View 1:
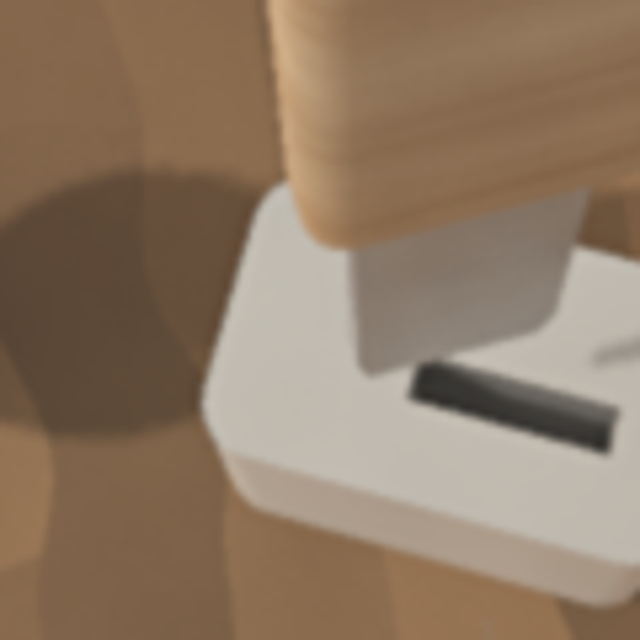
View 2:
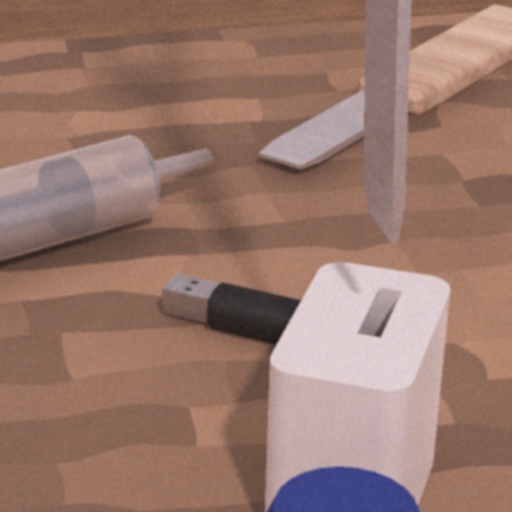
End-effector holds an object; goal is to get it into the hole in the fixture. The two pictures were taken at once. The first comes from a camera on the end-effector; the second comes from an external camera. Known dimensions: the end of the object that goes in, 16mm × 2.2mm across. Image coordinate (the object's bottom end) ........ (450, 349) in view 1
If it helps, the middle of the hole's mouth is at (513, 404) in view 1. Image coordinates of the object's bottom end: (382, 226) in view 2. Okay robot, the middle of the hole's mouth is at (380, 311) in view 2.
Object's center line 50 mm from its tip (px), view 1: (470, 181)
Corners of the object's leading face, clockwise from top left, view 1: (365, 365), (531, 320), (535, 333), (368, 378)
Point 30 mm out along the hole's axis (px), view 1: (526, 343)
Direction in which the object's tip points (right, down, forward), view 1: [0.09, 0.28, 0.96]
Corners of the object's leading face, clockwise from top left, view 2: (367, 210), (373, 210), (398, 243), (392, 244)
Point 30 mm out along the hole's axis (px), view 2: (390, 166)
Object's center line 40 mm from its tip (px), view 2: (387, 11)
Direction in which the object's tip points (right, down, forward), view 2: [0.07, 0.87, 0.49]
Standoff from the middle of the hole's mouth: 20.9 mm
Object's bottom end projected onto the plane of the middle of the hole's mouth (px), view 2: (375, 327)
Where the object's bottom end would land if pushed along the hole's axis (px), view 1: (447, 390)
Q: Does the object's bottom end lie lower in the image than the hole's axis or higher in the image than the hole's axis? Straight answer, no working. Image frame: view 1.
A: Higher
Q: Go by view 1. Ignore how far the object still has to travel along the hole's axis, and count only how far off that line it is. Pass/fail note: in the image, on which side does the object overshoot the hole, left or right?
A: Left
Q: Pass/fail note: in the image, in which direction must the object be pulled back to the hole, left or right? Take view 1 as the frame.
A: Right
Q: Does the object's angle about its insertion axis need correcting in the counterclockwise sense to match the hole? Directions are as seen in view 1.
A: No.
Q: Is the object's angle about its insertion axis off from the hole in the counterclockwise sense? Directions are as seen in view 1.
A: Yes.
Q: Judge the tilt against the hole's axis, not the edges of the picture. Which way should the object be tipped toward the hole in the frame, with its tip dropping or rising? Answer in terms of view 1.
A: rising
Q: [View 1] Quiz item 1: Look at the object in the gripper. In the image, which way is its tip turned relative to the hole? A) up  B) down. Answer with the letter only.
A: B
